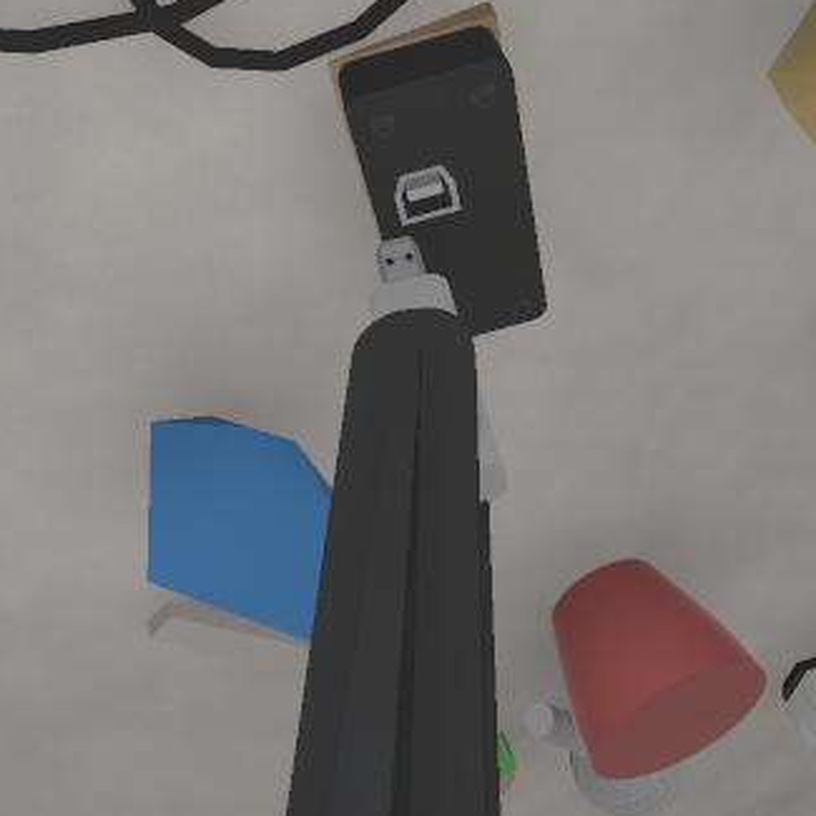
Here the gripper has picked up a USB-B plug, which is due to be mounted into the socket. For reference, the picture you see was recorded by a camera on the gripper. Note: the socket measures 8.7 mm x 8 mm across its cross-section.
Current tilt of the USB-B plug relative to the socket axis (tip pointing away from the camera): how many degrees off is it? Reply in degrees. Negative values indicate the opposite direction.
-4
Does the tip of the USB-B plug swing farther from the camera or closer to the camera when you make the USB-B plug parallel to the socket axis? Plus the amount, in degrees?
farther, 4°
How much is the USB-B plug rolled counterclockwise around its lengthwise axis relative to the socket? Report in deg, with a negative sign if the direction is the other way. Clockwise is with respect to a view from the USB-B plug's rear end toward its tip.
-3
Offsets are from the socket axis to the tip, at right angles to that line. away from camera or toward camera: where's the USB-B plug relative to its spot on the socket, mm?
away from camera, 9.3 mm
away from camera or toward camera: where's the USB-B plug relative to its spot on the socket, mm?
away from camera, 9.3 mm
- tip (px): [397, 253]
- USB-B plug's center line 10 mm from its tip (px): [407, 290]
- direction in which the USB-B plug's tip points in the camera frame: [-0.18, -0.72, 0.67]
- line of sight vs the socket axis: 35°
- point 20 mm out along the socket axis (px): [447, 262]
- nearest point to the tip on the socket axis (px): [427, 200]
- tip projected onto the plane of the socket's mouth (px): [395, 247]
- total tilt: 4°
